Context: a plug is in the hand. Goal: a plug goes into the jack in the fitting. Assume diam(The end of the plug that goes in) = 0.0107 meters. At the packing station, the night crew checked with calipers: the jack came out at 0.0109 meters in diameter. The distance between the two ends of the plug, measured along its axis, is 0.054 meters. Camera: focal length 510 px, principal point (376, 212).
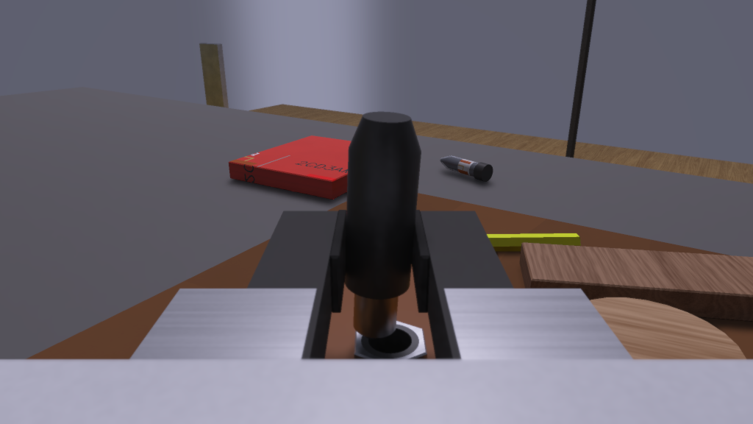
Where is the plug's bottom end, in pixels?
(374, 330)
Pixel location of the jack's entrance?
(390, 340)
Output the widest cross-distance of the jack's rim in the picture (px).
43 px
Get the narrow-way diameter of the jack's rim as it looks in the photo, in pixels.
26 px
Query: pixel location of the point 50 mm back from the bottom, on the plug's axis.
(385, 134)
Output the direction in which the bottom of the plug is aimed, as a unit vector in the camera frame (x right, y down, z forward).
[-0.05, 0.92, 0.39]
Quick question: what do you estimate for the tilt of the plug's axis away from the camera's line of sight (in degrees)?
54°
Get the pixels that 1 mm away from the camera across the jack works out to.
2.4
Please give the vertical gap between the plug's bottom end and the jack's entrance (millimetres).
2.3 mm
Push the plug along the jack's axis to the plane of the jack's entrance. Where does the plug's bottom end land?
(374, 337)
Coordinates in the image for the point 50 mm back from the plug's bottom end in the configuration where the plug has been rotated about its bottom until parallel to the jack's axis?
(374, 132)
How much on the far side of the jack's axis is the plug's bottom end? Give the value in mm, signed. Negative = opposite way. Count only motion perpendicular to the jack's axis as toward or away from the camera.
0.9
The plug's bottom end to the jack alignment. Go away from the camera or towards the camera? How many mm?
Towards, 0.9 mm
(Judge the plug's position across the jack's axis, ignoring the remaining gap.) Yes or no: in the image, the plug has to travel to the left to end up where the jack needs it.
No
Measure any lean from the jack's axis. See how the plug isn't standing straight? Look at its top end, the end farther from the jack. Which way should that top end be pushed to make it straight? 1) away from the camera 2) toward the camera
1
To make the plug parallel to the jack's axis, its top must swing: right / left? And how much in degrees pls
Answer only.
Left, 3°
